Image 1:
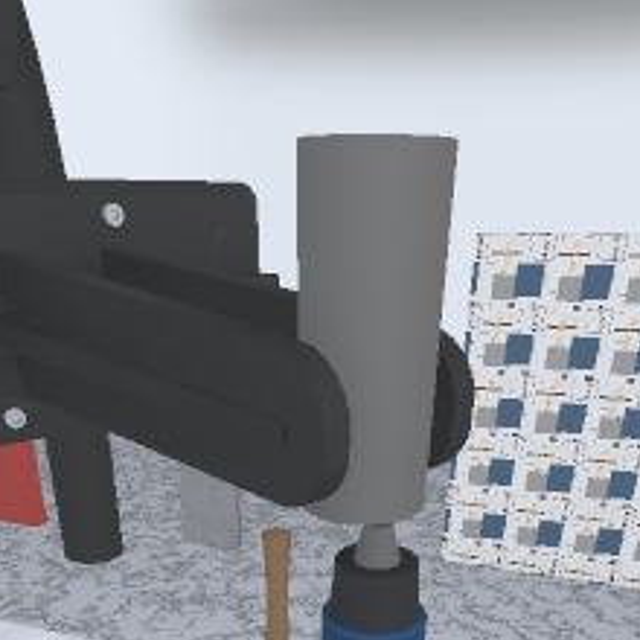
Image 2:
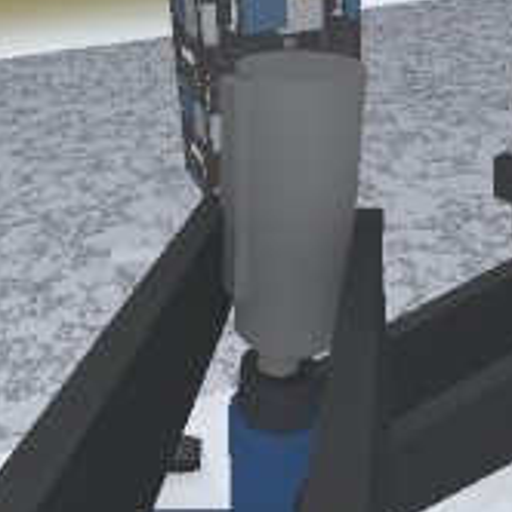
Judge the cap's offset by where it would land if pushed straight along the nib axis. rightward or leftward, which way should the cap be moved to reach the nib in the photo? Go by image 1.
rightward
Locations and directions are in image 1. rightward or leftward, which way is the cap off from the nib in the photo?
leftward
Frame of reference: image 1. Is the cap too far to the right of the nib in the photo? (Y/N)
N
